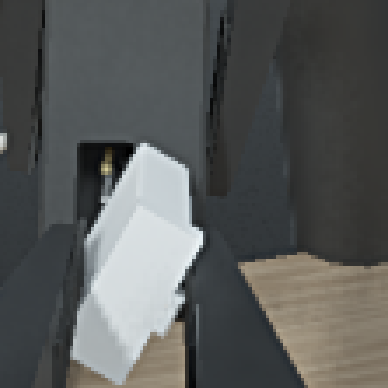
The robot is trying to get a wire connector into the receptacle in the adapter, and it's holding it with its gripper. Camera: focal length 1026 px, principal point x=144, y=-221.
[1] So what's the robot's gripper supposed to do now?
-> Twist the wire connector 28 deg anticlockwise, as seen from its rear end. Shift the wire connector 3.1 mm to the left. Then slide it straight in.
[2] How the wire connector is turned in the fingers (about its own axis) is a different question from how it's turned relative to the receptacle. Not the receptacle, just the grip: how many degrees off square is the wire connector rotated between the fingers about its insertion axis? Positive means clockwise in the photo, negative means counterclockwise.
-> 28°
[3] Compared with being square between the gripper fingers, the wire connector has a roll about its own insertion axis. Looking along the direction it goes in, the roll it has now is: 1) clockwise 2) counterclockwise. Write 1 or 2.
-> 1
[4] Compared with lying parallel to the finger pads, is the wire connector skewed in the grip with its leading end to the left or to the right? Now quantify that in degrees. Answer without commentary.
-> 0 deg
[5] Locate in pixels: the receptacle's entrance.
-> x=104, y=204
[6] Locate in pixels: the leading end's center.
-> x=136, y=207
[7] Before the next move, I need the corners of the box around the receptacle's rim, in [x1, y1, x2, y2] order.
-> [73, 140, 135, 268]
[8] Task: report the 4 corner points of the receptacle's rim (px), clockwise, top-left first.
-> x=77, y=140, x=135, y=142, x=132, y=268, x=73, y=266
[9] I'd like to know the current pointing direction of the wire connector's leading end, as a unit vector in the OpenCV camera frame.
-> [0.02, 0.02, 1.00]
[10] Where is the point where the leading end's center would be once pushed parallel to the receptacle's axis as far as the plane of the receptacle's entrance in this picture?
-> x=136, y=206
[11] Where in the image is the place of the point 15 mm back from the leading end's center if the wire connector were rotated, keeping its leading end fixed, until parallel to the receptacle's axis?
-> x=129, y=274
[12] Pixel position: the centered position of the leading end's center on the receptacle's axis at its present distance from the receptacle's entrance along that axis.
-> x=104, y=205
